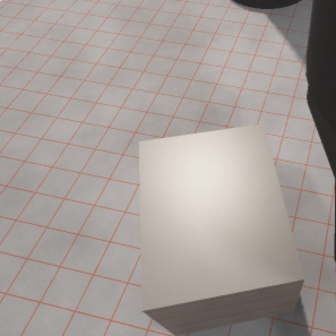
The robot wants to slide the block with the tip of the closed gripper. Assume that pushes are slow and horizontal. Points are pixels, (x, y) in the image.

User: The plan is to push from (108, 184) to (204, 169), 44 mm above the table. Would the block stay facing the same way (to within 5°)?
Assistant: No
